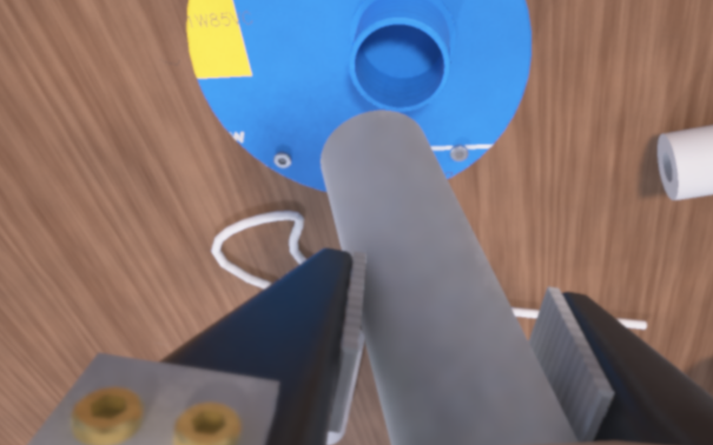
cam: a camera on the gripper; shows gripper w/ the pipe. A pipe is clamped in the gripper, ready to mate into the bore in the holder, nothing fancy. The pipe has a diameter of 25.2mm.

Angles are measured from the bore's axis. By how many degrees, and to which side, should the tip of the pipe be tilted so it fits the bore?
18° to the right
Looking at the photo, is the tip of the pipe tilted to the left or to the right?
To the left.
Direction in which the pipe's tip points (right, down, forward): [-0.24, -0.65, 0.72]
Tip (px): (374, 156)
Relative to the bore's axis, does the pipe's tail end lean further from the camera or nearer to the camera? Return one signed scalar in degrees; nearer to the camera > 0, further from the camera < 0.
-1
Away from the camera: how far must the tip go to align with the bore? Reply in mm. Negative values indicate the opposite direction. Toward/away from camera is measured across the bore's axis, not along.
-1
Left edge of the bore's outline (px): (354, 61)
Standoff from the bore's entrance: 45 mm
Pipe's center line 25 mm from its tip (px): (402, 230)
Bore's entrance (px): (399, 67)
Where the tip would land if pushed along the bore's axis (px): (387, 69)
